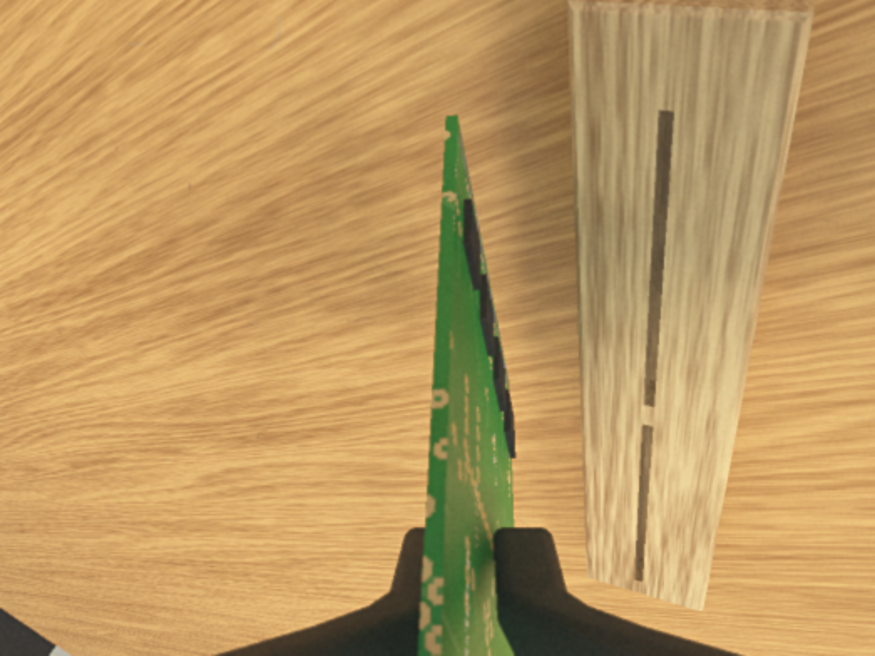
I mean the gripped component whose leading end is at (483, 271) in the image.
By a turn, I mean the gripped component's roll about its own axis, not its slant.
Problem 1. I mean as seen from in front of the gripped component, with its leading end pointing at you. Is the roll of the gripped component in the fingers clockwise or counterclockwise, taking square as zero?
clockwise
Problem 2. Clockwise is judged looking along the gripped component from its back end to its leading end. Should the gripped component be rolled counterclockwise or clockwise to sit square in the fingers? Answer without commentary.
clockwise
